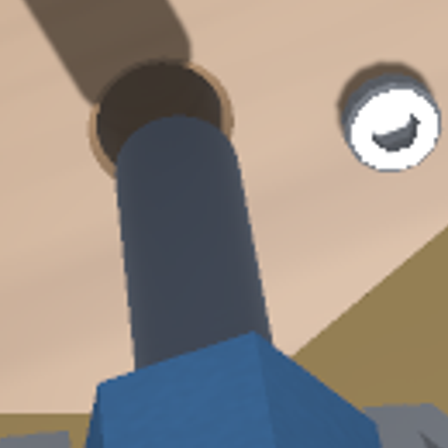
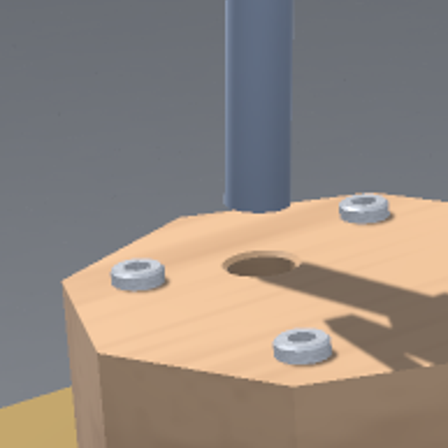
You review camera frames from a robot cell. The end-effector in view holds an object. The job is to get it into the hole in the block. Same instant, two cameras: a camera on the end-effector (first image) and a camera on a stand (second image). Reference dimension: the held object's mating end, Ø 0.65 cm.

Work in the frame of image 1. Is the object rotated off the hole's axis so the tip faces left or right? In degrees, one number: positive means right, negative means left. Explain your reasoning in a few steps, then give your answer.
Tip at (177, 173)
20 mm back along its center line: (203, 354)
If it were straight, that would be at (237, 351)
The difference has a component of 32.4 px left
At about 21.52 px/mm, that's 32.4 / 21.52 = 1.5 mm
Its rear end leans asin(1.5 / 20) = 4° that way, so its tip points right
=> 4
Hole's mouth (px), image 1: (161, 125)
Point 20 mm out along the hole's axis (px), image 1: (217, 292)
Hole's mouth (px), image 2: (261, 263)
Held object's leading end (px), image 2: (257, 203)
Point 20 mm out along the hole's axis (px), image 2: (248, 68)
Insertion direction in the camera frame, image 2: [0.05, 0.94, 0.34]
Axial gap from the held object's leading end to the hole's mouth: 6.3 mm
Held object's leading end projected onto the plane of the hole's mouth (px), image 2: (261, 263)
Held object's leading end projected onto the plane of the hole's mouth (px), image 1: (160, 124)
